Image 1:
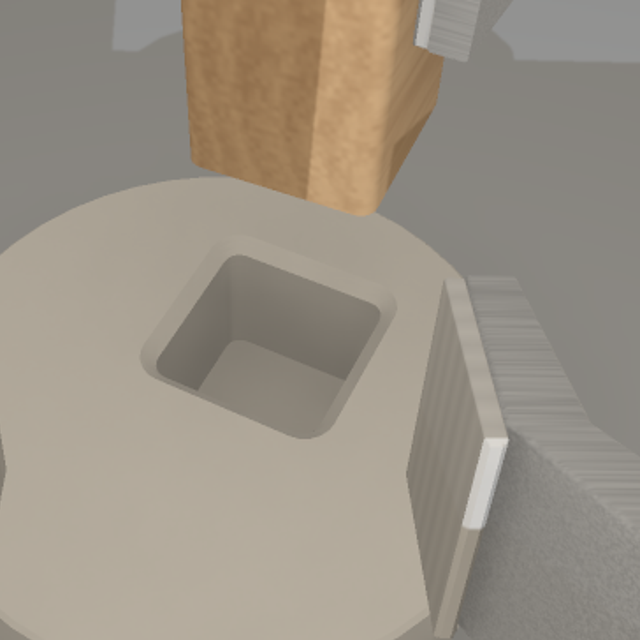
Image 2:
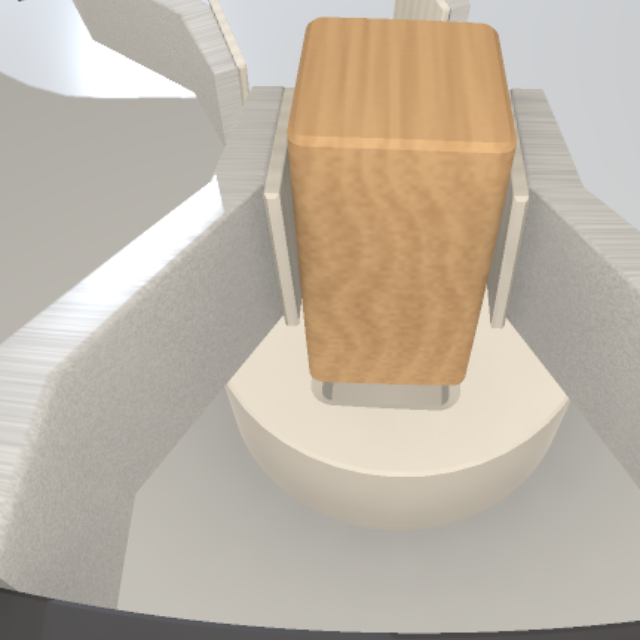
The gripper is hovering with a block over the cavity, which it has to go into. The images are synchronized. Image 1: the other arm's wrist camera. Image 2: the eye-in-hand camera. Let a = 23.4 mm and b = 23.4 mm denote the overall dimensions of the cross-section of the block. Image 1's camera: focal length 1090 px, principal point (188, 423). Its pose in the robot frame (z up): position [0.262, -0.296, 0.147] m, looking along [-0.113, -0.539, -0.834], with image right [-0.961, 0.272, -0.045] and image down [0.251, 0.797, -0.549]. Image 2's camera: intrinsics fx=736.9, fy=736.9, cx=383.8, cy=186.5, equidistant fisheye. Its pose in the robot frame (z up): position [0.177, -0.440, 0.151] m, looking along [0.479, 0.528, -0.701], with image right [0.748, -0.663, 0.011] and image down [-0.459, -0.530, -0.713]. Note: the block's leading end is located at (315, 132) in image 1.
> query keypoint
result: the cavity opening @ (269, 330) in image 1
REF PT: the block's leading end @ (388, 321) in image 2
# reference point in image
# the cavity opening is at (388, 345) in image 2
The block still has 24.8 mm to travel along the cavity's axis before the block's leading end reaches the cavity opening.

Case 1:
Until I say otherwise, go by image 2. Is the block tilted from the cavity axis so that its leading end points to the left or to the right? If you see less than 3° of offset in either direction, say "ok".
ok
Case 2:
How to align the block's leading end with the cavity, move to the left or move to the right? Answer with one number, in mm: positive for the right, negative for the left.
0
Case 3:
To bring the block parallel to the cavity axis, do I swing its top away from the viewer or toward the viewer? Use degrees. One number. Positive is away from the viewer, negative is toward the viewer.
1
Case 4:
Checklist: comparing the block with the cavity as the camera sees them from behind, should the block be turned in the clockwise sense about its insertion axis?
Yes
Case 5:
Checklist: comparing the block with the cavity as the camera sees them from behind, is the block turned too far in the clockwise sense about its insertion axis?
No
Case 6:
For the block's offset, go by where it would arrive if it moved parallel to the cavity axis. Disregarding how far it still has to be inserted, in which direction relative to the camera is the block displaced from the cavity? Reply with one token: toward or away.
toward
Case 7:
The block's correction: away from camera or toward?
Away from the camera.
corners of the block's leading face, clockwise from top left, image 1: (270, 57), (433, 101), (366, 218), (193, 165)
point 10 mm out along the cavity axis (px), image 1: (271, 281)
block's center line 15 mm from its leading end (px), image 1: (321, 25)
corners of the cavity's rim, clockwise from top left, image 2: (332, 293), (449, 298), (450, 401), (320, 395)
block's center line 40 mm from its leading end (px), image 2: (399, 130)
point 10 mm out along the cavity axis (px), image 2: (389, 315)
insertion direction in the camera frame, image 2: [-0.01, 0.71, 0.70]
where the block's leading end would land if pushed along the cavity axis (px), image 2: (386, 398)
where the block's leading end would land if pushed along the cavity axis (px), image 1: (305, 269)
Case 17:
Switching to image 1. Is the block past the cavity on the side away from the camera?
Yes
